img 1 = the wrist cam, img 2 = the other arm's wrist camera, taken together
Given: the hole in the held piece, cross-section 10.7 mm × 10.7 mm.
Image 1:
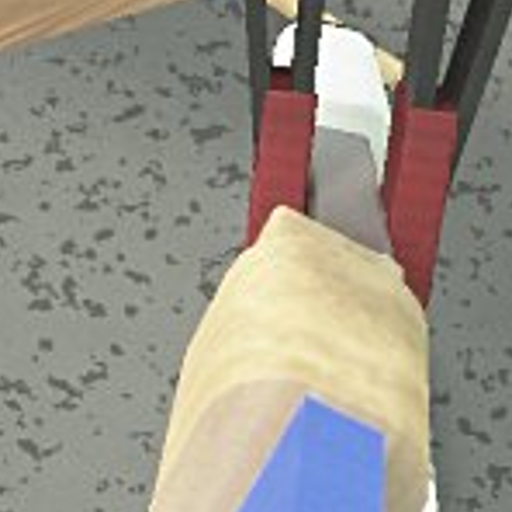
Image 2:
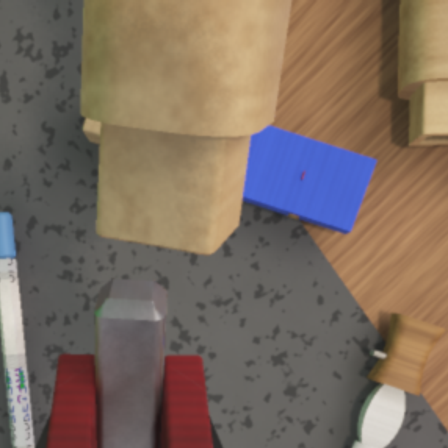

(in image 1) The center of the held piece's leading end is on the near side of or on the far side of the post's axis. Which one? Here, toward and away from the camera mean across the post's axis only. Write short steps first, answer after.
Image 1: leading end at (309, 294), post at (346, 296)
Image 2: leading end at (170, 230), post at (131, 289)
Let g be the gap along the axis, d the offset away from image 1's camera, and s the offset to the right in image 1
s ≈ -4.0 mm
In image 1 it looks -0.6 mm out along the axis: 0.33 g + 0.94 d + 0.03 s = -0.6
In image 2 it looks 7.7 mm out along the axis: 0.88 g + 0.46 d - 0.1 s = 7.7
Solving: g = 10.5 mm, d = -4.2 mm
Answer: near side

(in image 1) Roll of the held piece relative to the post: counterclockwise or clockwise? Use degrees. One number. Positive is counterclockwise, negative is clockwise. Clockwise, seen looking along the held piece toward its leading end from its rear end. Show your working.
Across its leading end, its midline runs from (245, 262) to (372, 326)
Matched to the post, that would run from (239, 279) to (379, 310)
So it's rolled about 15° clockwise
Answer: -15

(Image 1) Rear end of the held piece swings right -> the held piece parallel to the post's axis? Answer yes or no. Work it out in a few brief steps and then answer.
Leading end at (309, 294)
30 mm back along its center line: (294, 437)
If it were straight, that would be at (316, 404)
The difference has a component of 24.7 px left
At about 10.85 px/mm, that's 24.7 / 10.85 = 2.3 mm
Its rear end leans asin(2.3 / 30) = 4° that way, so its leading end points right
Answer: yes

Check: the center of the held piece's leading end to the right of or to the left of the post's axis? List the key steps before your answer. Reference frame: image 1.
Leading end at (309, 294), post at (346, 296)
Gap along the axis ≈ 10.4 mm
Pushed straight on, it lands at (307, 264)
Its miss has a component of 35.9 px left
Scale that way ≈ 8.88 px/mm
Offset = 35.9 / 8.88 = 4.0 mm
Answer: left

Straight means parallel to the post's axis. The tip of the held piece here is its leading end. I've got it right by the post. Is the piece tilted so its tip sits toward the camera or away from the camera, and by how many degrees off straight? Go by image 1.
Tip toward the camera, 6°
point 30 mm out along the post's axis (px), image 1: (358, 398)
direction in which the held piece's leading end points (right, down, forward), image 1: [0.06, -0.62, 0.78]
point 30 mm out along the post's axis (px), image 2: (135, 63)
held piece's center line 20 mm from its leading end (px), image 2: (185, 63)
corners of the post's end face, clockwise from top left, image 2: (111, 277), (156, 280), (153, 301), (106, 299)
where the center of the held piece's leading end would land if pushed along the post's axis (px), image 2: (166, 300)

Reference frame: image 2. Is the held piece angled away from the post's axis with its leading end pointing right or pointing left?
left

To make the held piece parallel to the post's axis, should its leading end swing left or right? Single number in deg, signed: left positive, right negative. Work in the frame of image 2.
-3
